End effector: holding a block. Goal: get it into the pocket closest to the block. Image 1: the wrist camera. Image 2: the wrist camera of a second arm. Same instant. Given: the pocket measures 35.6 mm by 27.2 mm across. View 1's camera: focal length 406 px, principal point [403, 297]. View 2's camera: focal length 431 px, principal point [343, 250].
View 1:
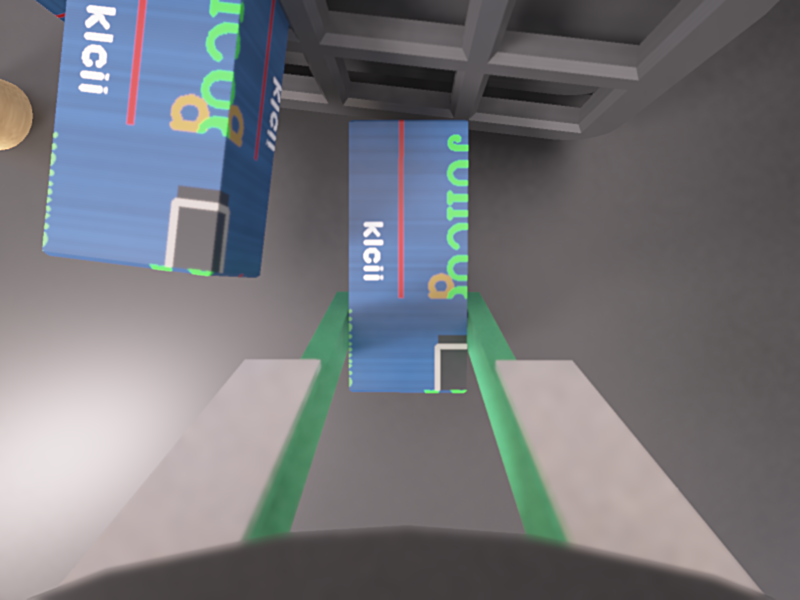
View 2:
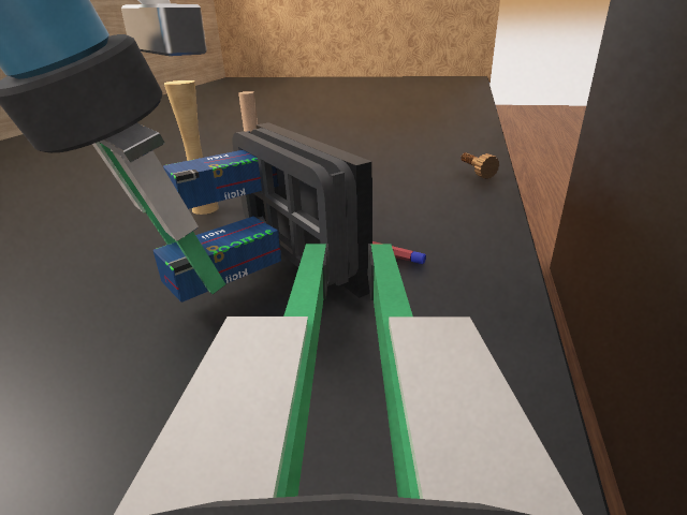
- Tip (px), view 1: [408, 135]
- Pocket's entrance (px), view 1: [396, 90]
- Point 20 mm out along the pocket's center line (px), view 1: [388, 154]
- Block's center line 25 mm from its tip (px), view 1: [408, 213]
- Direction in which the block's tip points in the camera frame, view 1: [0.00, -1.00, -0.02]
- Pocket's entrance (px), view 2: [279, 228]
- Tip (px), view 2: [267, 237]
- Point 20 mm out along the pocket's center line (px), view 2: [255, 235]
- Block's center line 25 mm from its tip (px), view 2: [239, 248]
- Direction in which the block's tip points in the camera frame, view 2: [0.75, -0.33, 0.57]
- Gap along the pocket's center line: 12.6 mm
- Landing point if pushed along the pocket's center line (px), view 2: [282, 233]
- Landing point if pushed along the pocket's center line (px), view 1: [413, 96]
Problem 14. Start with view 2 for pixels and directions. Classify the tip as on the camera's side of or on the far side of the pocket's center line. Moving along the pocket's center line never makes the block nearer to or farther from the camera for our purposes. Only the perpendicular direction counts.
Camera's side
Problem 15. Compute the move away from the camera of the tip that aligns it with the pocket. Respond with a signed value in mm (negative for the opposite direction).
3.5
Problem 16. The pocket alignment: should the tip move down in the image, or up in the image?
Up
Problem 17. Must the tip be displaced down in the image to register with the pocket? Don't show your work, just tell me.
No
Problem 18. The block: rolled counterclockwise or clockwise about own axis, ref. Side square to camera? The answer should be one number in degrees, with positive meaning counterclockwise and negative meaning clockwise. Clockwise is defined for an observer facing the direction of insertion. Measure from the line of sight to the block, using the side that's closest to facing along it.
-30
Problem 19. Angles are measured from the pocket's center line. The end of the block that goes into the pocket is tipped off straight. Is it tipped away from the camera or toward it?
away
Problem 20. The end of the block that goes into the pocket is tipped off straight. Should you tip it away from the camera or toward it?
toward
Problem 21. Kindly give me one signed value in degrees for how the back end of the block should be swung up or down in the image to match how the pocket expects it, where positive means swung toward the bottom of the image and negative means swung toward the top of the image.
-3°
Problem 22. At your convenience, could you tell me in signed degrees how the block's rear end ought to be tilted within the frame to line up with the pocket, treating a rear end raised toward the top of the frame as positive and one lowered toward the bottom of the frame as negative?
+3°
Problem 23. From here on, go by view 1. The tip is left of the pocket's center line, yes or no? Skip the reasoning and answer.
No
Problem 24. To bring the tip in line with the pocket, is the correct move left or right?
Left
